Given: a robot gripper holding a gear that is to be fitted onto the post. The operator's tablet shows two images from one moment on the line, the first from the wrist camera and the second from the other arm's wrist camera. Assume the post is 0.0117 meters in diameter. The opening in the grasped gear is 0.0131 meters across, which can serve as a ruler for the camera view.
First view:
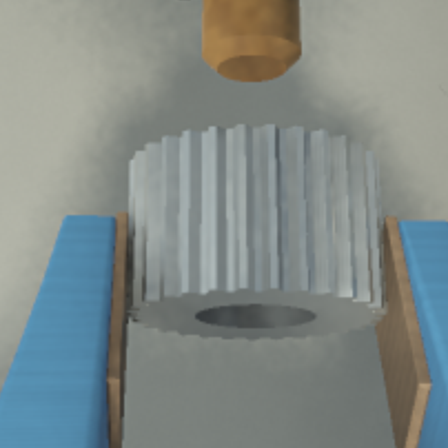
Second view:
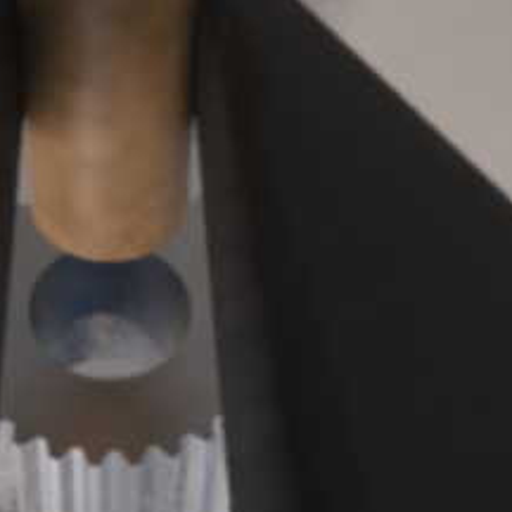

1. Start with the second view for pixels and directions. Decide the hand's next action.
It's lined up and straight, so slide it straight on.
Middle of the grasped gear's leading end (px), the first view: [253, 166]
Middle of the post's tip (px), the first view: [251, 68]
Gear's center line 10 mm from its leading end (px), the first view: [254, 253]
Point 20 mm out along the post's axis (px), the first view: [254, 235]
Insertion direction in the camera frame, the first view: [0.02, -0.92, 0.38]
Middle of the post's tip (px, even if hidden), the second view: [109, 212]
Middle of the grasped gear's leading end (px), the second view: [109, 307]
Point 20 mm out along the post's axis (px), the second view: [109, 363]
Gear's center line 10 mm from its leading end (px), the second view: [109, 377]
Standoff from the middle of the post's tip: 1.20 cm
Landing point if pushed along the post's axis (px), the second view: [109, 212]
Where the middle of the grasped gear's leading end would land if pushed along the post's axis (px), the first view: [251, 68]
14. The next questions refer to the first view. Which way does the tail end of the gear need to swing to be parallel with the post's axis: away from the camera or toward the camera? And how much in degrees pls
0°
